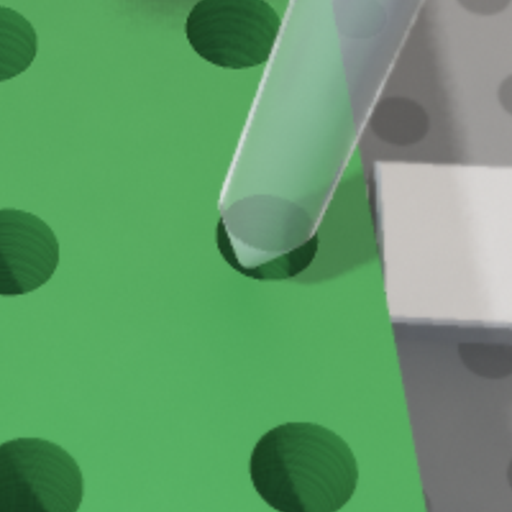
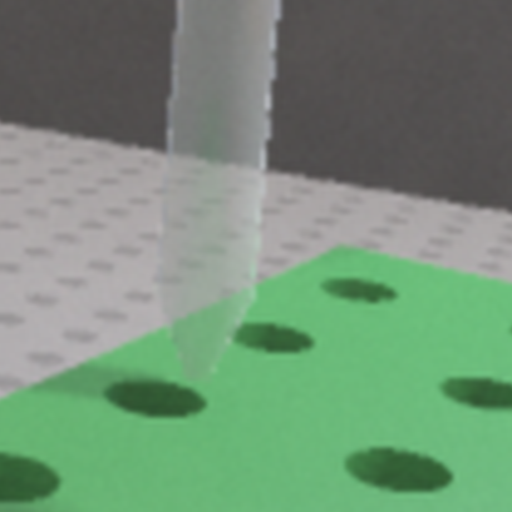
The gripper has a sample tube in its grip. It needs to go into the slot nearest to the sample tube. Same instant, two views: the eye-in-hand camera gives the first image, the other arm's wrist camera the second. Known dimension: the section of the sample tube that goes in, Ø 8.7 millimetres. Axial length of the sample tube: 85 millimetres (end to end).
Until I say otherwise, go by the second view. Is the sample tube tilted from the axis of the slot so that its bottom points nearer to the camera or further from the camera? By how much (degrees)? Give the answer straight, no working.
3° nearer

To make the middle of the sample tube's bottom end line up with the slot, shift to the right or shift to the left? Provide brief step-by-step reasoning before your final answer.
Bottom at (197, 377), slot at (155, 398)
Gap along the axis ≈ 1.8 mm
Pushed straight in, it lands at (194, 395)
Its miss has a component of 39.0 px to the right
Scale that way ≈ 11.05 px/mm
Offset = 39.0 / 11.05 = 3.5 mm
Final answer: left

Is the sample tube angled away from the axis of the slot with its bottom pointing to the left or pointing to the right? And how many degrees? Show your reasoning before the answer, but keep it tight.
Bottom at (197, 377)
30 mm back along its center line: (224, 45)
If it were straight, that would be at (234, 47)
The difference has a component of 9.5 px to the left
At about 11.48 px/mm, that's 9.5 / 11.48 = 0.8 mm
Its back end leans asin(0.8 / 30) = 2° that way, so its bottom points to the right
Final answer: 2° right

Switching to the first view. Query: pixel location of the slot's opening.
(266, 237)

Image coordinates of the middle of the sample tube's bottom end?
(249, 257)

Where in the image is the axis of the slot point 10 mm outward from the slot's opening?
(288, 169)

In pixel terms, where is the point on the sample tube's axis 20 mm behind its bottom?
(306, 119)

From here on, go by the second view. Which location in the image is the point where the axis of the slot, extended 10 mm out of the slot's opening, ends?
(167, 292)

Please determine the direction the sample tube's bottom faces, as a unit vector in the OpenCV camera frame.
[-0.07, 0.99, 0.09]

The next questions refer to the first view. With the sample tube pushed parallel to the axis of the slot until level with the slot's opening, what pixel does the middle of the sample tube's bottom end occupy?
(246, 268)
